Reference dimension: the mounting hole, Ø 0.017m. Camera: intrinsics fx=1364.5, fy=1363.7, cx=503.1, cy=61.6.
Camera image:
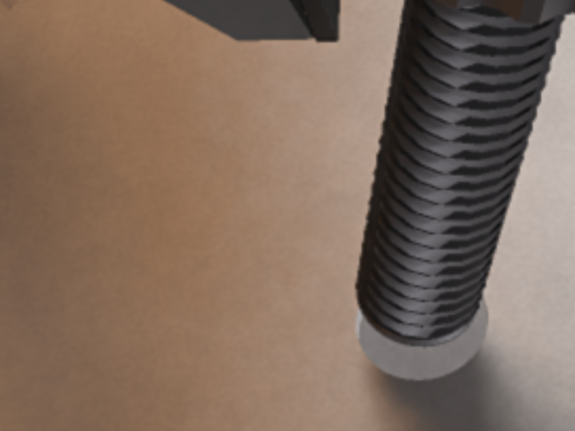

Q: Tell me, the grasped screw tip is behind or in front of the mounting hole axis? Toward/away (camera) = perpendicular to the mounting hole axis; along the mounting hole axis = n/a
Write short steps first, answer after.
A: Tip at [417, 295], mounting hole at [422, 320]
Gap along the axis ≈ 7.6 mm
Pushed straight in, it lands at [422, 326]
Its miss has a component of 6.6 px toward the viewer
Scale that way ≈ 6.8 px/mm
Offset = 6.6 / 6.8 = 1.0 mm
Final answer: in front
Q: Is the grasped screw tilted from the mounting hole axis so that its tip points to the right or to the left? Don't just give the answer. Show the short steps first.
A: Tip at [417, 295]
50 mm back along its center line: [484, 6]
If it were straight, that would be at [376, 19]
The difference has a component of 109.8 px to the right
At about 10.31 px/mm, that's 109.8 / 10.31 = 10.6 mm
Its rear end leans asin(10.6 / 50) = 12° that way, so its tip points to the left
Final answer: left
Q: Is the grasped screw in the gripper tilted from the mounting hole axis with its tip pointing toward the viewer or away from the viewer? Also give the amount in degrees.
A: toward, 1°
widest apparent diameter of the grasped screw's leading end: 117 px
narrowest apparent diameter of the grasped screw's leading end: 97 px
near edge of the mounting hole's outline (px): [430, 378]
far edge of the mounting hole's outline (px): [413, 264]
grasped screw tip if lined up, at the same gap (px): [417, 288]
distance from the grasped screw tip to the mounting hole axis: 1.0 mm
